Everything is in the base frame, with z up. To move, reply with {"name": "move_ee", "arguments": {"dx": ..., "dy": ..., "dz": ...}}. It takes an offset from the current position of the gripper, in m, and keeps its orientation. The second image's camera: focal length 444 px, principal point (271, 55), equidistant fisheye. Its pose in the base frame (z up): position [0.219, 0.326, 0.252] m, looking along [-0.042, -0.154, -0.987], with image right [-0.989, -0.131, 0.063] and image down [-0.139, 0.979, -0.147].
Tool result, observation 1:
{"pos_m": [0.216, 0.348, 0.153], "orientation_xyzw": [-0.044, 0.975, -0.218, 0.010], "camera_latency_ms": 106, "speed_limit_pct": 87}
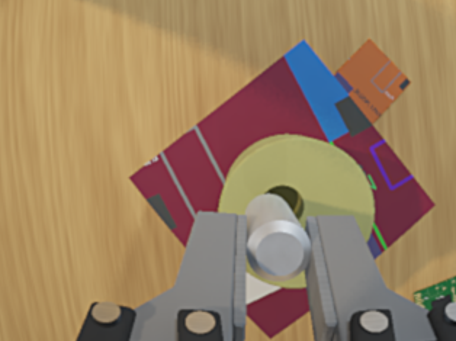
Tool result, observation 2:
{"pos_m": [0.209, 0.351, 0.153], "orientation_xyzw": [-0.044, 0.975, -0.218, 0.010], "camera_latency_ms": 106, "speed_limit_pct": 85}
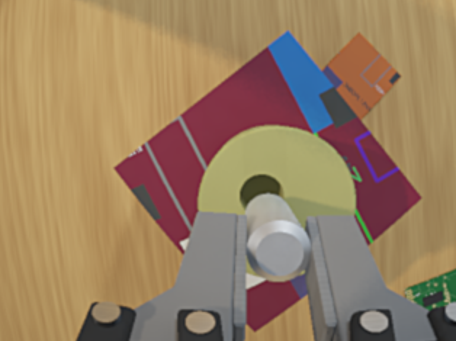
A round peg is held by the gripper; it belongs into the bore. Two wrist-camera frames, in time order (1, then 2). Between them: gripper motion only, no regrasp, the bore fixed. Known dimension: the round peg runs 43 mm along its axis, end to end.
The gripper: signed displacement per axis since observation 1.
[-0.007, 0.003, 0.000]
